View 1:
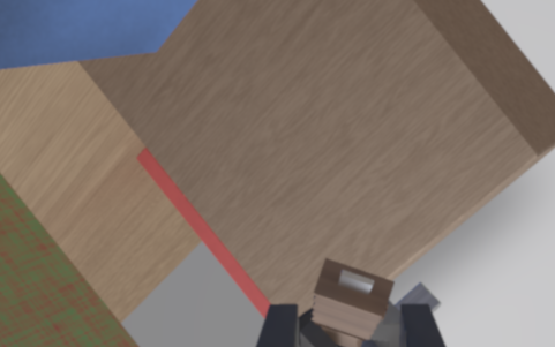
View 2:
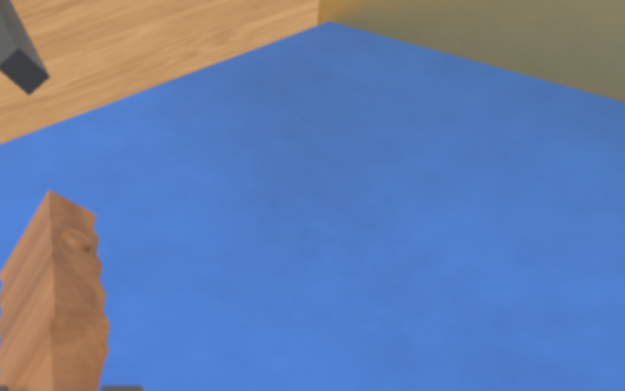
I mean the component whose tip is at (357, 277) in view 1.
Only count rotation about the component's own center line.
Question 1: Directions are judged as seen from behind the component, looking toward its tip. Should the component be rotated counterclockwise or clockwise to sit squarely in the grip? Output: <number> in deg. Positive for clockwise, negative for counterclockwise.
-29
